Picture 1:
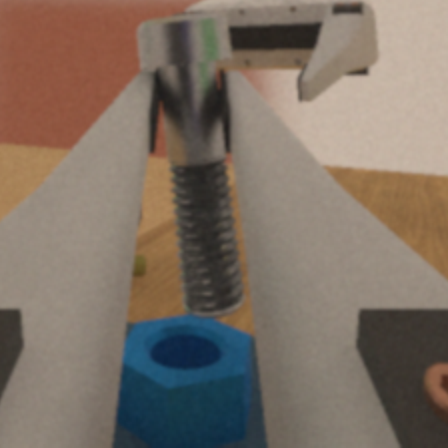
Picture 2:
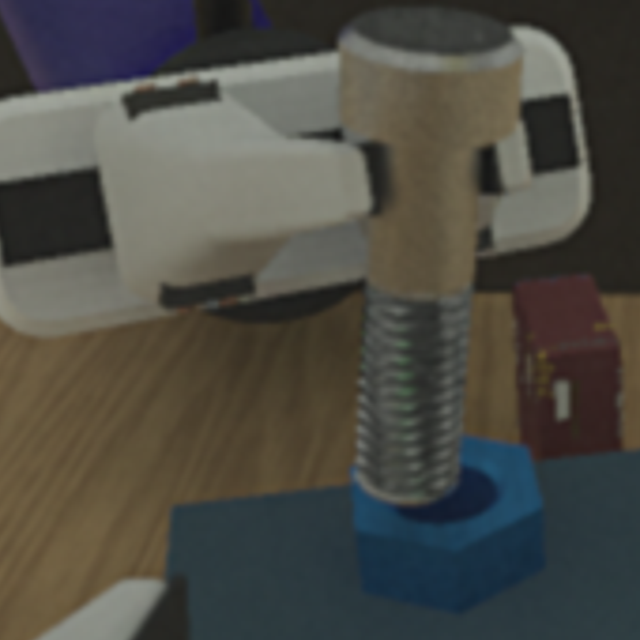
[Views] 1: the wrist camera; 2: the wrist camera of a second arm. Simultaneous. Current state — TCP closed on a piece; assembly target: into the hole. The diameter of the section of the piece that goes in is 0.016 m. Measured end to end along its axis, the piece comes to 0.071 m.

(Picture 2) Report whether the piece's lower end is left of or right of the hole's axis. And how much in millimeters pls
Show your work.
Tip at [407, 477], hole at [444, 486]
Gap along the axis ≈ 6.8 mm
Pushed straight in, it lands at [410, 514]
Its miss has a component of 36.3 px left
Scale that way ≈ 6.41 px/mm
Offset = 36.3 / 6.41 = 5.7 mm
So: Left, 5.7 mm
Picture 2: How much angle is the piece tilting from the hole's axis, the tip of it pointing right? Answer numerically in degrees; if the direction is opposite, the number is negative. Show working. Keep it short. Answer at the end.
Tip at [407, 477]
50 mm back along its center line: [424, 176]
If it were straight, that would be at [380, 180]
The difference has a component of 44.5 px right
At about 7.23 px/mm, that's 44.5 / 7.23 = 6.2 mm
Its upper end leans asin(6.2 / 50) = 7° that way, so its tip points left
So: -7
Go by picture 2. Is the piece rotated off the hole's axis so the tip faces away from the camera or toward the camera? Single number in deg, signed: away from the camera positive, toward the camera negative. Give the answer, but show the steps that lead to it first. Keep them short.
If it were straight, the piece would be seen about 55° from end-on
It's seen about 57° from end-on
Its upper end leans 57 - 55 = 2° away from the camera, so its tip points toward the camera
So: -2
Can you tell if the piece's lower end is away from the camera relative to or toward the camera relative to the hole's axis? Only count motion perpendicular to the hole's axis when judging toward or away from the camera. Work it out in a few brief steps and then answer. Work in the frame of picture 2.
Picture 2: tip at [407, 477], hole at [444, 486]
Picture 1: tip at [214, 304], hole at [185, 345]
Let g be the gap along the axis, d the offset away from picture 2's camera, and s the offset to the right in picture 2
s ≈ -5.7 mm
In picture 2 it looks 1.9 mm out along the axis: 0.82 g + 0.58 d + 0.01 s = 1.9
In picture 1 it looks 8.3 mm out along the axis: 0.9 g - 0.42 d + 0.1 s = 8.3
Solving: g = 6.9 mm, d = -6.4 mm
So: Toward
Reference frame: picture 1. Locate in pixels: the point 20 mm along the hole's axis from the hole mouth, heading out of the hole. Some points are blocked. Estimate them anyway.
[186, 253]
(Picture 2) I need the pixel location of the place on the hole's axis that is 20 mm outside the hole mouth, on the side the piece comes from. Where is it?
[436, 379]
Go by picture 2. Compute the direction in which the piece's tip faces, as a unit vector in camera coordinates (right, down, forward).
[-0.10, 0.90, 0.42]
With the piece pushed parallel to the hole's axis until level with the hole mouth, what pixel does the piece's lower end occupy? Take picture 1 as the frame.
[214, 335]
